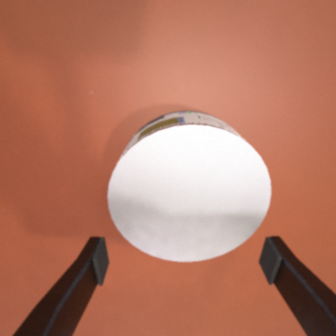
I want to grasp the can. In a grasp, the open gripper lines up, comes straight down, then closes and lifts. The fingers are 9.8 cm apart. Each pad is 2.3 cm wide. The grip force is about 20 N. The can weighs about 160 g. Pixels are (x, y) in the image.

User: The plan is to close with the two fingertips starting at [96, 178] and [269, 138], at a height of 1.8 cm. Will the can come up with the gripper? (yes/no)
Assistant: yes
